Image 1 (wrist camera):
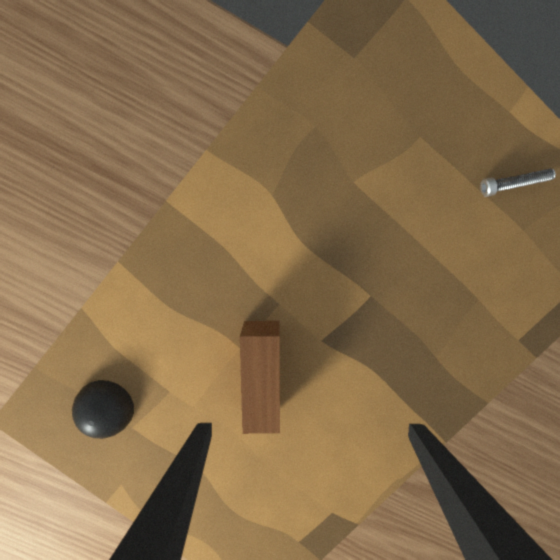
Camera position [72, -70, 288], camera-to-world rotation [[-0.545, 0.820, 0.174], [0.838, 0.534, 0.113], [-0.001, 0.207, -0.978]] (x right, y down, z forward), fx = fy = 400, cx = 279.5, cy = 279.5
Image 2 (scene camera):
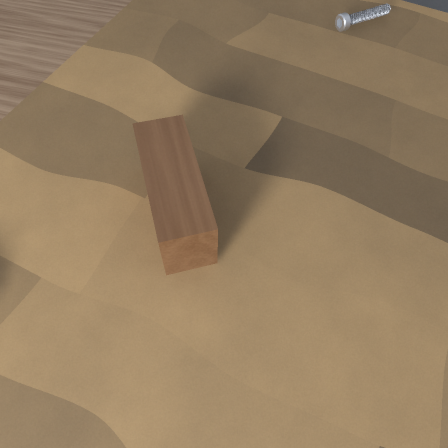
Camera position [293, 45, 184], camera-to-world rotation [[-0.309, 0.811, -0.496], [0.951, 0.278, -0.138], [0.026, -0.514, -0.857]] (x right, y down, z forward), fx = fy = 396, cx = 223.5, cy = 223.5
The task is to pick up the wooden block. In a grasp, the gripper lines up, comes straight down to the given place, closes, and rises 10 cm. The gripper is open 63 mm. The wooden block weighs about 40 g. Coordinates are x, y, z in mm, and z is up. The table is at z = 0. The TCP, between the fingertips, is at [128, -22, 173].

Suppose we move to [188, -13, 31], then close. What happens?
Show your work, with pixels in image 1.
Open fingertips: [212, 383] and [303, 384]
Their height above the table: 31 mm
Way in: clear.
The fingers overlap it by 4 mm from their tips.
Width at the pads: 25 mm
Once gripped, the pads press on it head-on.
Weight: about 40 g
Center of mass: [261, 375], 0 mm horizontally from the middle of where it's gripped
The pads can hold that.
Answer: It's held firmly, and lifts cleanly.
